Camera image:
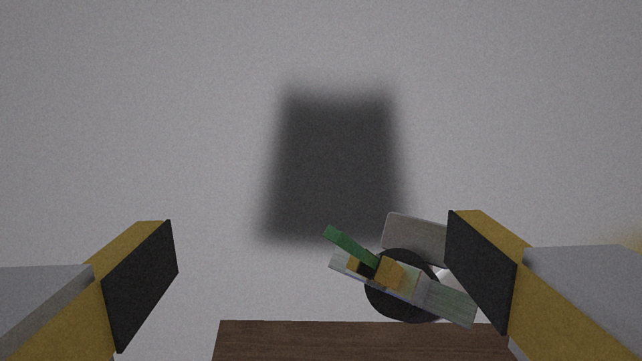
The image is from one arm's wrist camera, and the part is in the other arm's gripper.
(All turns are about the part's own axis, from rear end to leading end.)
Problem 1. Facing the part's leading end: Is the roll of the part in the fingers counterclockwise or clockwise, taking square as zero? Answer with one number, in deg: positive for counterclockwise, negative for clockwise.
-9
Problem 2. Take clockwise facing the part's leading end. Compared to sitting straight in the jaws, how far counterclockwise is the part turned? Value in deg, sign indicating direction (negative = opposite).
-9
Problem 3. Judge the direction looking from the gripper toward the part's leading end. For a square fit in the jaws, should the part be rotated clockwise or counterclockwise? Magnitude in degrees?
Clockwise, 9 degrees
